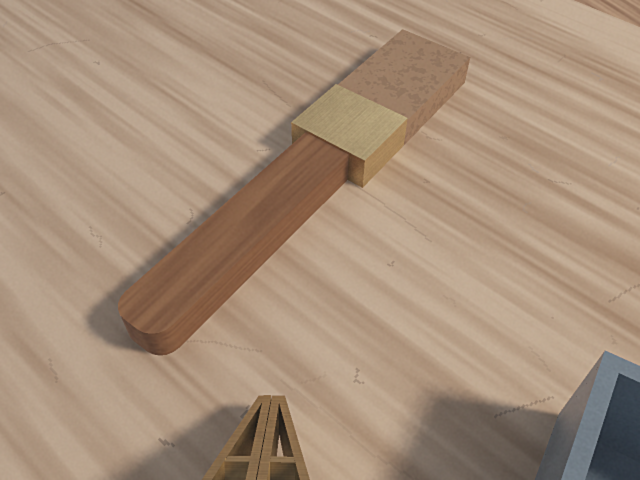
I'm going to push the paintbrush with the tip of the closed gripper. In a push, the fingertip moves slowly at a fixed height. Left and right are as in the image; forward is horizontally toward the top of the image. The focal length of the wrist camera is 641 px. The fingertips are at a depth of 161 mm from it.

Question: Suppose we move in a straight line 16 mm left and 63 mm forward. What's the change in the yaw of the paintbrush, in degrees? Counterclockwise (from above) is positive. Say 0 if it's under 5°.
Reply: -13

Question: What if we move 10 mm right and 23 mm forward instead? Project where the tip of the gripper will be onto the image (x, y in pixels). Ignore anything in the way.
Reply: (311, 331)
